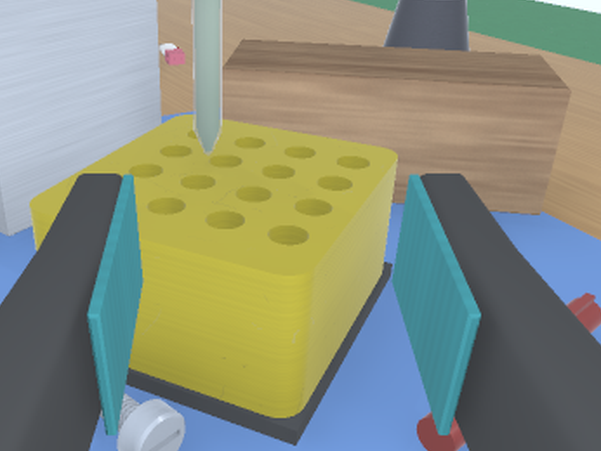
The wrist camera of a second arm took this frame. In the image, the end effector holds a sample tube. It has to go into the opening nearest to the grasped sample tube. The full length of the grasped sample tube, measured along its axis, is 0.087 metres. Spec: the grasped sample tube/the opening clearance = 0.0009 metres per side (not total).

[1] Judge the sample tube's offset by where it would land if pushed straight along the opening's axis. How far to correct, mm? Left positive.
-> -5 mm
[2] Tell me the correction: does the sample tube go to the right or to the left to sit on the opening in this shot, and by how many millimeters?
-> To the right, 5 millimeters
